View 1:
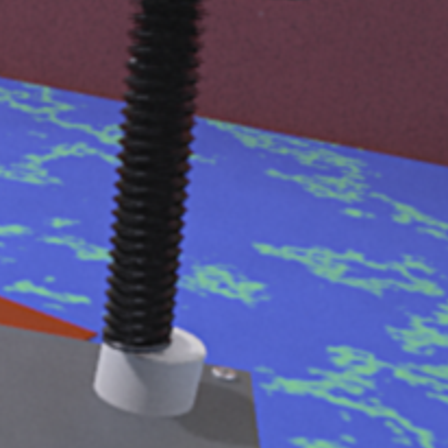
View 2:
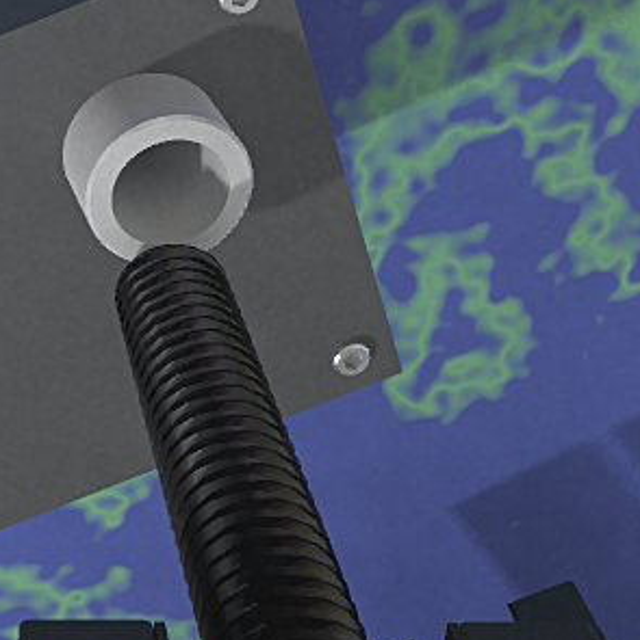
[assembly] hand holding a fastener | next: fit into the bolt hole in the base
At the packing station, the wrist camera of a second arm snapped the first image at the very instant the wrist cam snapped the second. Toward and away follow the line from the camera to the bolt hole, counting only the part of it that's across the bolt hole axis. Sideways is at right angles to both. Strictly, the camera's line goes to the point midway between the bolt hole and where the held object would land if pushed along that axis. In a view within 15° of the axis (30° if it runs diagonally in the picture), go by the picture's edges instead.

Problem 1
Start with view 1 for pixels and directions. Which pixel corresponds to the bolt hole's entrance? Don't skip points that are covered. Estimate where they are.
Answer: (155, 340)

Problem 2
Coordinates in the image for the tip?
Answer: (136, 342)

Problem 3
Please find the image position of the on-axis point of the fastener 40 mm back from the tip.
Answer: (162, 77)

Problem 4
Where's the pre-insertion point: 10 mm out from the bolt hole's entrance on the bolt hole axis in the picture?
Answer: (168, 284)

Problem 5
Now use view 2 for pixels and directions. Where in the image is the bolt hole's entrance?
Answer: (170, 193)

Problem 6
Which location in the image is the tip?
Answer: (170, 290)

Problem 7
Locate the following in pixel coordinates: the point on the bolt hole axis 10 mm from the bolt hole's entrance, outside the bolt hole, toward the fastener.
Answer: (202, 245)

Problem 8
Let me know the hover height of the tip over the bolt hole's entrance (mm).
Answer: 3 mm

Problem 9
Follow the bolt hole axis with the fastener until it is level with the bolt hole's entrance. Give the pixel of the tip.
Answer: (162, 276)

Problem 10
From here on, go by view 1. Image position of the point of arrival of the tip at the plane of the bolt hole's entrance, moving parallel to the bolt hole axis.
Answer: (133, 357)

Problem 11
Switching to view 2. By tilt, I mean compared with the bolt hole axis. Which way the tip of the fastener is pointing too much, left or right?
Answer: It points too much to the right.

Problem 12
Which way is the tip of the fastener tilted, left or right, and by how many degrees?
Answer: Right, 5.9 degrees

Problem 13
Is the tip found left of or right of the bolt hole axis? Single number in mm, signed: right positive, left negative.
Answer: -5

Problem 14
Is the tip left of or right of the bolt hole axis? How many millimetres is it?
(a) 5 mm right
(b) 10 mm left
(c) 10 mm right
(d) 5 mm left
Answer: d

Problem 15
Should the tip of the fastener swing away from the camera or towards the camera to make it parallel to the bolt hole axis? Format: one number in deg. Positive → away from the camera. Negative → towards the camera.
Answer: -4.3

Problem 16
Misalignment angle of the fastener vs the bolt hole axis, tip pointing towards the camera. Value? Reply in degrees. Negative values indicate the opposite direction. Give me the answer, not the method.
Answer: -4.3

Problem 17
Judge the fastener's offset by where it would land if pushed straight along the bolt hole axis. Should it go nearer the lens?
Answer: Yes

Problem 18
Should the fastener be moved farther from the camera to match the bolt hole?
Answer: No
